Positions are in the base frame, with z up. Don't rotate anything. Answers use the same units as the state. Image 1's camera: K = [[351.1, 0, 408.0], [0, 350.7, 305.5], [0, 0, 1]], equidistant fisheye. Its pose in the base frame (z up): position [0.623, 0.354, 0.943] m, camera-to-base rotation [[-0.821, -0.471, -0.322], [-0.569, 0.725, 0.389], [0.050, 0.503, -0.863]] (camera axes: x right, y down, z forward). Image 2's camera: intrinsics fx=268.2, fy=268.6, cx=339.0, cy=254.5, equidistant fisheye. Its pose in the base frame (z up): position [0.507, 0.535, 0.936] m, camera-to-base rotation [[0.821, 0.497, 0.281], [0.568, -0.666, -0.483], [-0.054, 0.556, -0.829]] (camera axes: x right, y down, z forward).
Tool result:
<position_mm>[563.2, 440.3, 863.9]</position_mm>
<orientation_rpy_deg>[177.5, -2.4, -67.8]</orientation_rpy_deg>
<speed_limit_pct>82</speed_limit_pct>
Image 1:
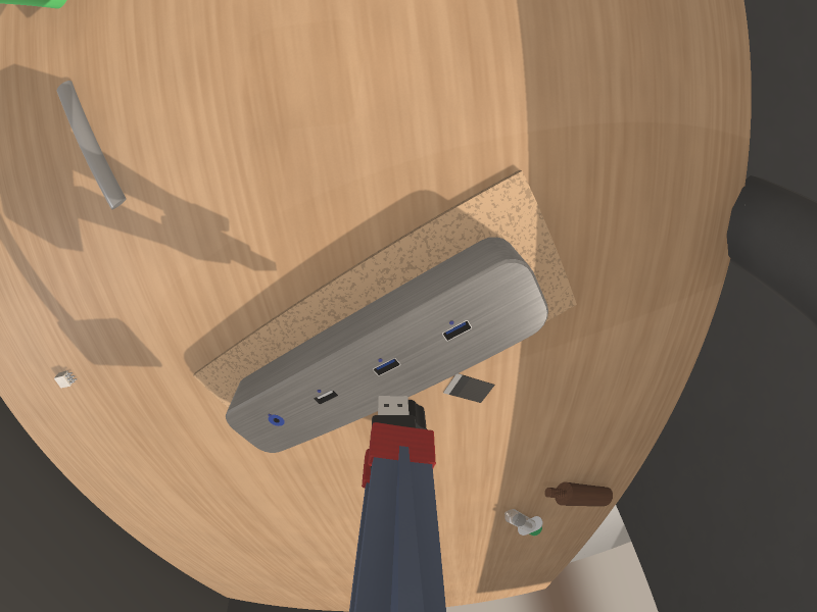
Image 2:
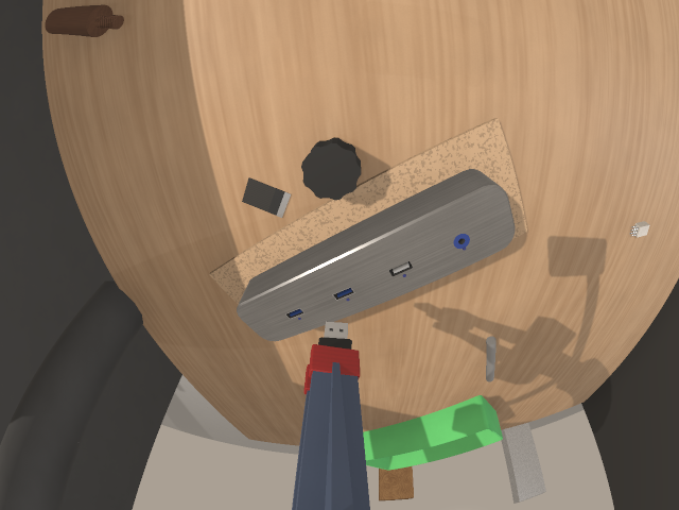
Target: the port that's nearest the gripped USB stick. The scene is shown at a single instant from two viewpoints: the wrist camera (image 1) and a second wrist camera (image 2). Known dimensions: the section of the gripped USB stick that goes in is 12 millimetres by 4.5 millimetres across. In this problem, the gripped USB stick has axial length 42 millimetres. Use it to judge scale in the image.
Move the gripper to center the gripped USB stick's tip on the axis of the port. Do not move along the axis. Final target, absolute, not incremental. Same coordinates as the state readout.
[564.4, 443.3, 863.9]
